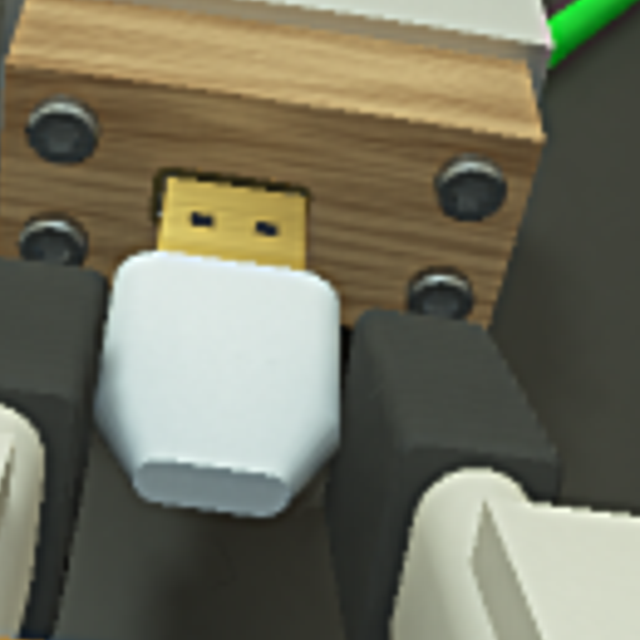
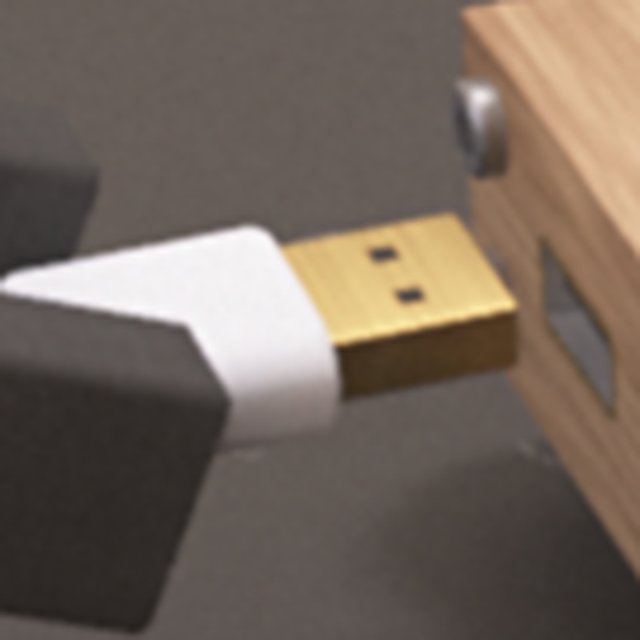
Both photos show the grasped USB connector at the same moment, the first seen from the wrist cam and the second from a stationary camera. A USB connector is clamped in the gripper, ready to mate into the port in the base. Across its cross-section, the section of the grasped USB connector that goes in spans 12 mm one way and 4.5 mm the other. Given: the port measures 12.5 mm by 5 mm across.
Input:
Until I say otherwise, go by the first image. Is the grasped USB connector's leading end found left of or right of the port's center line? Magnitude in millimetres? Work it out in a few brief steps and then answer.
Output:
Tip at (233, 206), port at (230, 206)
Gap along the axis ≈ 5.6 mm
Pushed straight in, it lands at (235, 170)
Its miss has a component of 3.3 px right
Scale that way ≈ 11.3 px/mm
Offset = 3.3 / 11.3 = 0.3 mm
Answer: Right, 0.3 mm

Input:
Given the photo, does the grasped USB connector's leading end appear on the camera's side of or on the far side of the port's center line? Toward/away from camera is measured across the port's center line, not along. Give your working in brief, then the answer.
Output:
The first image: tip at (233, 206), port at (230, 206)
The second image: tip at (488, 289), port at (577, 327)
Let g be the gap along the axis, d the offset away from the first image's camera, and s the offset to the right in the first image
s ≈ 0.3 mm
In the first image it looks 0.0 mm out along the axis: 0.58 g + 0.82 d = 0.0
In the second image it looks 4.8 mm out along the axis: 0.96 g + 0.12 d - 0.24 s = 4.8
Solving: g = 5.6 mm, d = -3.9 mm
Answer: Camera's side
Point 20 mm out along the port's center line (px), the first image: (219, 351)
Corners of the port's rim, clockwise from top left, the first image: (163, 173), (303, 193), (294, 237), (157, 218)
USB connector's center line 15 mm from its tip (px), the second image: (250, 337)
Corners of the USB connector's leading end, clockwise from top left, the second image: (455, 211), (518, 304), (521, 368), (458, 275)
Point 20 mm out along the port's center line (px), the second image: (264, 391)
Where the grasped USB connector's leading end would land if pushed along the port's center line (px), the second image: (575, 271)
